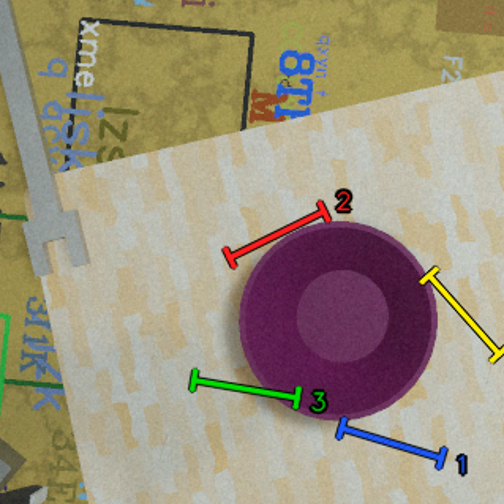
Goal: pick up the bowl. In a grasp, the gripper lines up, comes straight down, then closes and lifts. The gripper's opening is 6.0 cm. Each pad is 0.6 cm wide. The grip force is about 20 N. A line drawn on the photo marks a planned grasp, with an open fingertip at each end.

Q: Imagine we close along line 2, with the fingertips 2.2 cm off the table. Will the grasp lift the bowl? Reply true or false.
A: false
